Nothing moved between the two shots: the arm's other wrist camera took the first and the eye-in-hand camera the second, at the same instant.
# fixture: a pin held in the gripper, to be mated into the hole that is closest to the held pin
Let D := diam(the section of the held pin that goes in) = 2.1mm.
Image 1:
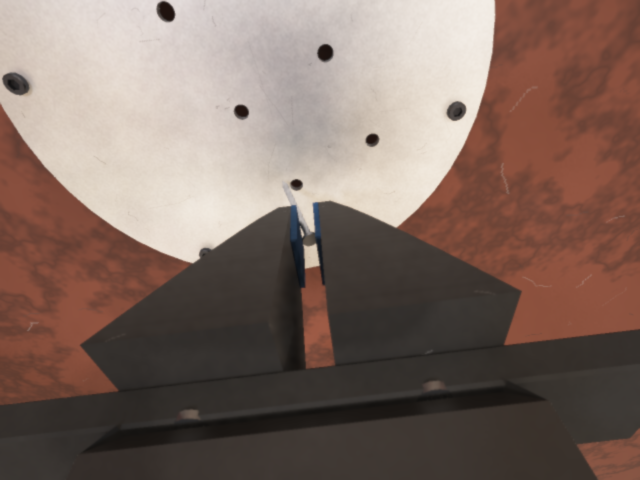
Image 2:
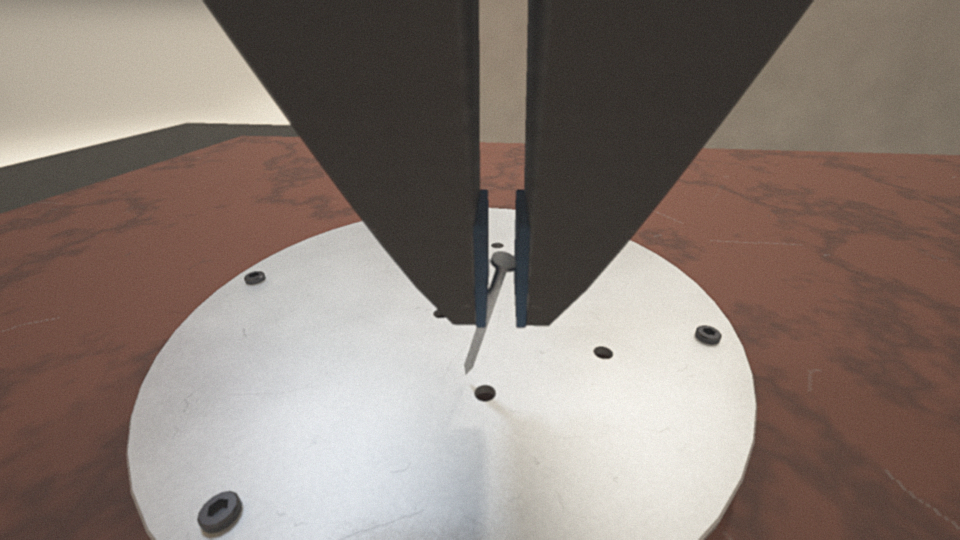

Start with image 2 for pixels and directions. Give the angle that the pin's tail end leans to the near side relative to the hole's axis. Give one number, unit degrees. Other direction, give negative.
8

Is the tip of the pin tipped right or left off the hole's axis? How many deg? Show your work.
Tip at (465, 374)
30 mm back along its center line: (502, 265)
If it were straight, that would be at (459, 249)
The difference has a component of 42.5 px right
At about 5.85 px/mm, that's 42.5 / 5.85 = 7.3 mm
Its tail end leans asin(7.3 / 30) = 14° that way, so its tip points left
Answer: 14° left

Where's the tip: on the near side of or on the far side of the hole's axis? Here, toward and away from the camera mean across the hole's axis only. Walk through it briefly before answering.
Image 2: tip at (465, 374), hole at (485, 393)
Image 1: tip at (282, 181), hole at (296, 185)
Let g be the gap along the axis, d the offset away from image 2's camera, and s the offset to the right in image 2
s ≈ -3.9 mm
In image 2 it looks 3.9 mm out along the axis: 0.67 g + 0.74 d + 0.03 s = 3.9
In image 1 it looks -1.3 mm out along the axis: 0.48 g - 0.85 d - 0.2 s = -1.3
Solving: g = 2.0 mm, d = 3.6 mm
Answer: far side
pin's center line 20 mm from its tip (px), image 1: (299, 216)
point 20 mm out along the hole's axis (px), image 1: (296, 216)
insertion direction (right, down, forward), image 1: [-0.06, -0.61, 0.79]
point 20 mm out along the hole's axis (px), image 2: (483, 316)
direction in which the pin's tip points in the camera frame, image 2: [-0.24, 0.77, 0.59]
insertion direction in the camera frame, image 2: [0.01, 0.86, 0.51]
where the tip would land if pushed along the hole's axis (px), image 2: (466, 381)
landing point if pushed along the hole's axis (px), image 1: (283, 178)

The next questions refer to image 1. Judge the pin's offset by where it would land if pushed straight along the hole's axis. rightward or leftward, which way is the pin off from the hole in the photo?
leftward

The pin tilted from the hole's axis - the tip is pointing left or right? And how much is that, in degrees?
16° left

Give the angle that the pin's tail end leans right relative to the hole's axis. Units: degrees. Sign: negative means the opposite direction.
16

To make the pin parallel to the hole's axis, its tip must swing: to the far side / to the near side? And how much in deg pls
4° to the far side

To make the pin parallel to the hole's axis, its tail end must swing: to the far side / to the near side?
near side
